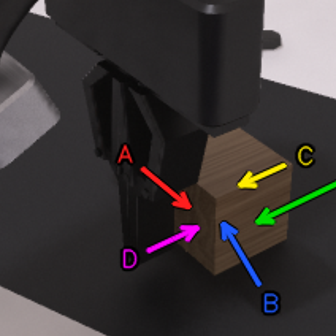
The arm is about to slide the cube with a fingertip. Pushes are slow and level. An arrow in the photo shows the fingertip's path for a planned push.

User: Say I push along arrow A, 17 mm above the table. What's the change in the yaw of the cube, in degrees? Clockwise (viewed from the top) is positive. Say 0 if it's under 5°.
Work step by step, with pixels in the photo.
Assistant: The push goes from (143, 169) to (188, 206).
In the photo, it goes mostly right.
The center of mass is at (223, 196). Projected to the push's height, it's at (223, 206).
The push's line passes below the center of mass.
Pushing right, below the center of mass, turns it counterclockwise.
Answer: -10
